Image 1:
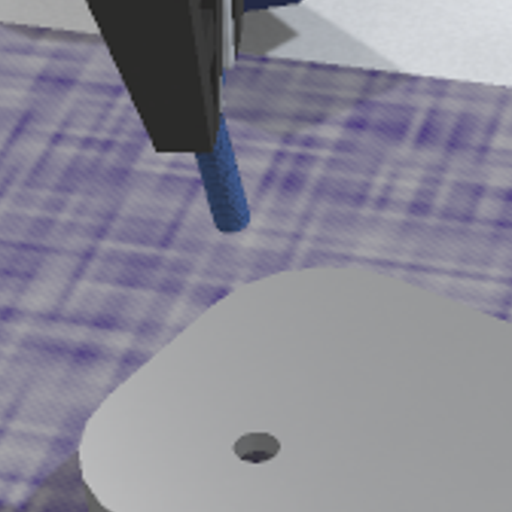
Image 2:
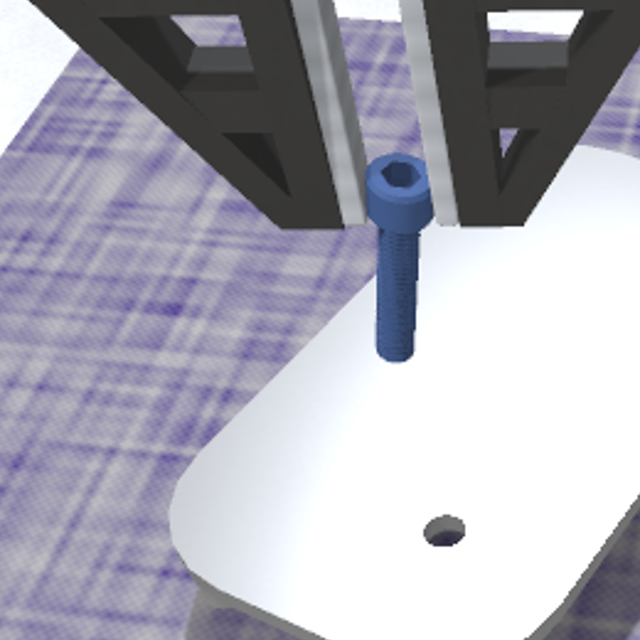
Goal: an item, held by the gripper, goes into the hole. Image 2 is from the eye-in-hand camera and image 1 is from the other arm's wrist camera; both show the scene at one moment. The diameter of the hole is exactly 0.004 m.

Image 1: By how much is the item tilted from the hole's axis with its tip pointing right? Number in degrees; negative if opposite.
8
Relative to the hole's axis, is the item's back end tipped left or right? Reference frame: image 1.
Left
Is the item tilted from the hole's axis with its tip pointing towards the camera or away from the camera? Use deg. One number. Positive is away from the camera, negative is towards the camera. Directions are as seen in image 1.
10
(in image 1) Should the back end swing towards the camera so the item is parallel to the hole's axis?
No
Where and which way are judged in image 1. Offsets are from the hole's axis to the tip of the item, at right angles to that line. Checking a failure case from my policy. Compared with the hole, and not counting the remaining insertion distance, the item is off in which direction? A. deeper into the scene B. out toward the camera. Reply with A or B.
A
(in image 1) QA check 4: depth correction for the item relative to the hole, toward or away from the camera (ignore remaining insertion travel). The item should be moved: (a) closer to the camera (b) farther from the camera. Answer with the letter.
a
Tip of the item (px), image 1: (232, 220)
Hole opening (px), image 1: (256, 447)
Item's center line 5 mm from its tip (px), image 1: (220, 174)
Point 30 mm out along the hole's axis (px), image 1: (238, 147)
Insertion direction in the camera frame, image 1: [0.02, 0.70, 0.72]
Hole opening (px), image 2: (444, 531)
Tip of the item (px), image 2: (395, 349)
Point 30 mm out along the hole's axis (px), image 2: (389, 265)
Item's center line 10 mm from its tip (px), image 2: (398, 255)
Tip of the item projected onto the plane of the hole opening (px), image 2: (436, 539)
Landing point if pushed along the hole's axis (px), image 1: (246, 441)
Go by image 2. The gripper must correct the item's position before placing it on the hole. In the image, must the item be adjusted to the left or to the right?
To the right
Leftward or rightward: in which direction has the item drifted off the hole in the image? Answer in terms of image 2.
Leftward
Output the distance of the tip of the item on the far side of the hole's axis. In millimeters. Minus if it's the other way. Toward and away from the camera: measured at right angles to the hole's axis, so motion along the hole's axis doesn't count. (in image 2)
-0.8
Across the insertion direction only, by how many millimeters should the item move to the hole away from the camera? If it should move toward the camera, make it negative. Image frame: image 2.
+0.8 mm
